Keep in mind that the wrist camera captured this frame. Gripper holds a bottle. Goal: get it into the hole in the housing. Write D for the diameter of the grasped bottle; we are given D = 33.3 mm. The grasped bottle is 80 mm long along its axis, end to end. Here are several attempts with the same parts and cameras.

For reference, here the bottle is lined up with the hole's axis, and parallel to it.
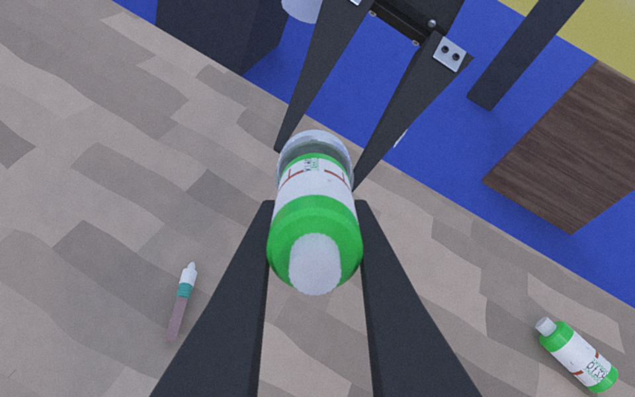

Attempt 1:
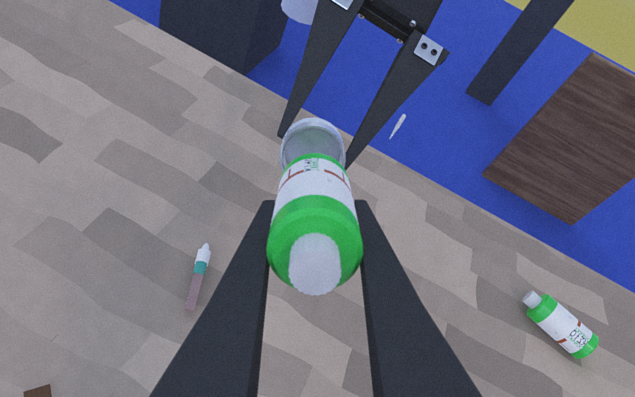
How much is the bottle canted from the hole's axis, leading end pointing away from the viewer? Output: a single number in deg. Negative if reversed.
0

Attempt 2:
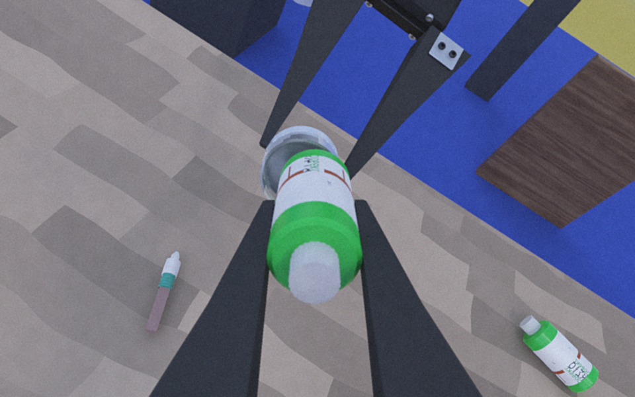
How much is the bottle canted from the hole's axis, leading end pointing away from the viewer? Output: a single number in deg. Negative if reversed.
-2

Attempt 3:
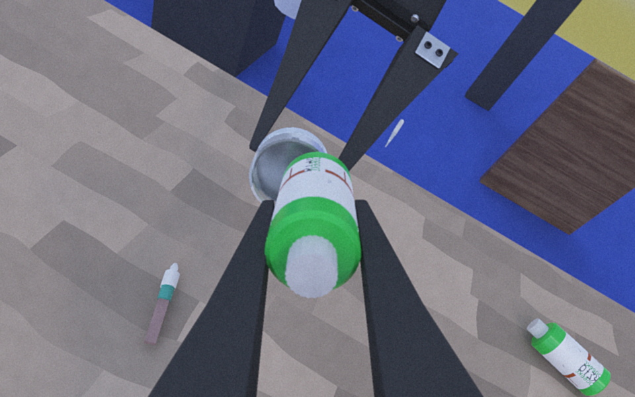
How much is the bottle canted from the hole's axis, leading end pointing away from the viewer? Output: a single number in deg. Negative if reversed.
-1

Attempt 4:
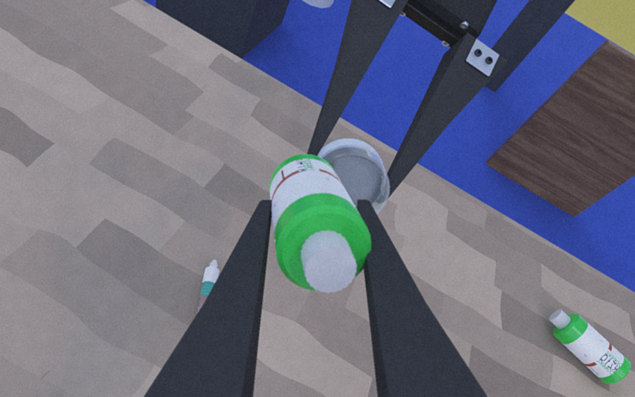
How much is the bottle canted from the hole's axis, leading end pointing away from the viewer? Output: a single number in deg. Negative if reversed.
3

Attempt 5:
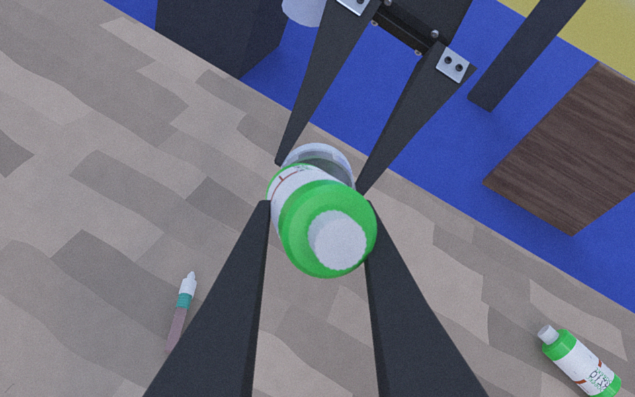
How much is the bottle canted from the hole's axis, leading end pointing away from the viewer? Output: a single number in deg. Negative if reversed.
11

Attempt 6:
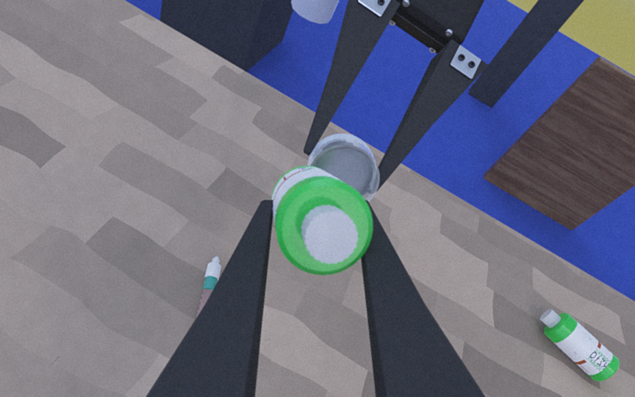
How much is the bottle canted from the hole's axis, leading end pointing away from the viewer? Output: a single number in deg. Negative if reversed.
14
